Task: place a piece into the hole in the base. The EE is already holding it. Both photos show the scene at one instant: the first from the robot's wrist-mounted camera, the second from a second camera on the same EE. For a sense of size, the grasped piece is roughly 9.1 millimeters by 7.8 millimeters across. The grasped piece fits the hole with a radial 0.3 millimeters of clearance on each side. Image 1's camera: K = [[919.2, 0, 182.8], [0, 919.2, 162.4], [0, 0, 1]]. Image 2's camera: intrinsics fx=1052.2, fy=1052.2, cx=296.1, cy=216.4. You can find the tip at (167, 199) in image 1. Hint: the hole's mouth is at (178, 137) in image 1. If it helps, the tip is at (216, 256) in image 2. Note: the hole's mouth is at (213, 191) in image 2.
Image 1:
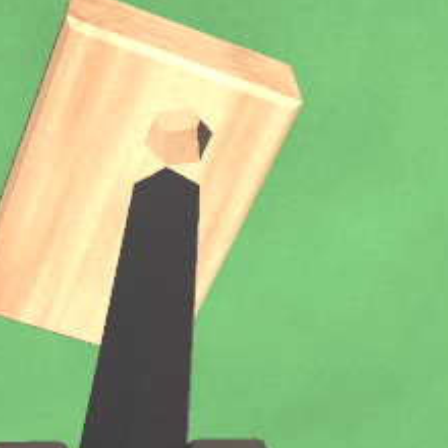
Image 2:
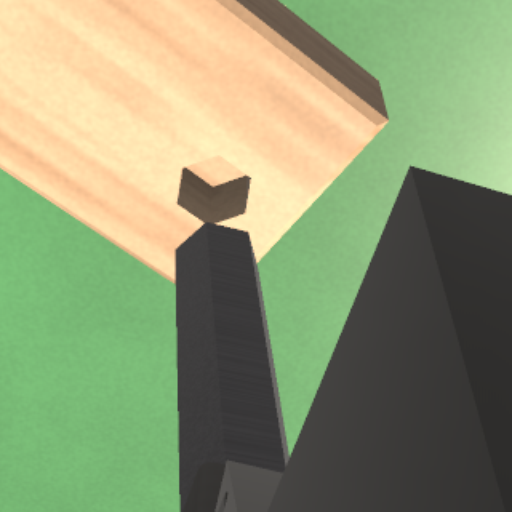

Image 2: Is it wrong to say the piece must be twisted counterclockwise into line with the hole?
Yes
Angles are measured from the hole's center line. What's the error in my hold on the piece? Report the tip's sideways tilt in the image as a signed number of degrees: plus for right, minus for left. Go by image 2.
-5°
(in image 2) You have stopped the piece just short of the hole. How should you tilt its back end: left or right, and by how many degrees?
Left, 5°
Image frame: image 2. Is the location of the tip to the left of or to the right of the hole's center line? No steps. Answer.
right
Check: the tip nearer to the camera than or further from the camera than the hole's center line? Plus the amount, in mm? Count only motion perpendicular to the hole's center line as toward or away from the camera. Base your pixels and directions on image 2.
1.5 mm nearer
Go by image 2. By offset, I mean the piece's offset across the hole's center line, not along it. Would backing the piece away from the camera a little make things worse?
No
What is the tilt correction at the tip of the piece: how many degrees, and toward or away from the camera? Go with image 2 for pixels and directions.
3° toward the camera
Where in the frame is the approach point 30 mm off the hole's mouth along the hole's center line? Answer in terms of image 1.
(182, 260)
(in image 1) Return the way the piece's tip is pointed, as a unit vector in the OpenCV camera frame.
[0.04, -0.40, 0.92]
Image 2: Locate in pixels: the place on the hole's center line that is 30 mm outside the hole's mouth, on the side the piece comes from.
(198, 331)
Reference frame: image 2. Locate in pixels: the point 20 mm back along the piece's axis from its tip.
(226, 363)
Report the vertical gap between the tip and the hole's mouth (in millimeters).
18.1
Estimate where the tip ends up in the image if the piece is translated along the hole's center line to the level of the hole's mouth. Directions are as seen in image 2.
(223, 181)
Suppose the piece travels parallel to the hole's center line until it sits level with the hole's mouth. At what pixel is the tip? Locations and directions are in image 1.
(166, 132)
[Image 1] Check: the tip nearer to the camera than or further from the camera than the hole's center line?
nearer
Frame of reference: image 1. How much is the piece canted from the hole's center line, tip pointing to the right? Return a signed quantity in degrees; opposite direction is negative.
3
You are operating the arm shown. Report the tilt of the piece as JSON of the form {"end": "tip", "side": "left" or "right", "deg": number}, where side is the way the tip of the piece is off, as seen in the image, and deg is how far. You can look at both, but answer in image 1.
{"end": "tip", "side": "right", "deg": 3}
